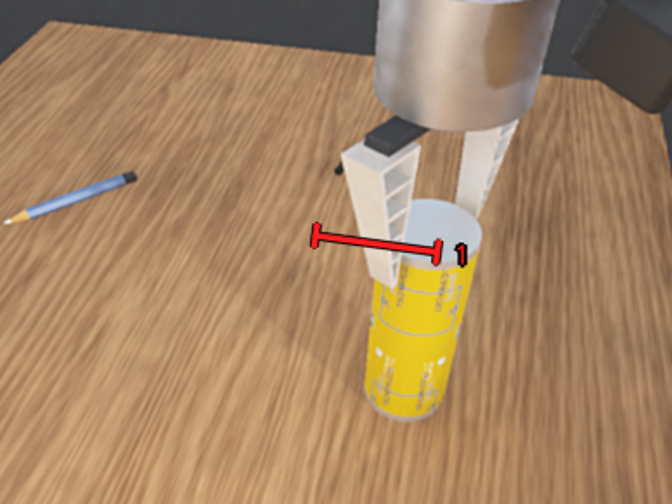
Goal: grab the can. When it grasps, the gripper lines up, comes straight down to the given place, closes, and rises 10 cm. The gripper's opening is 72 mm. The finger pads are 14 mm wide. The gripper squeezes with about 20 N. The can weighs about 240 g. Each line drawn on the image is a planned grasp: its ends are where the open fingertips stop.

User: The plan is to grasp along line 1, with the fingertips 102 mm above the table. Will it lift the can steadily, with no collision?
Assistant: No.
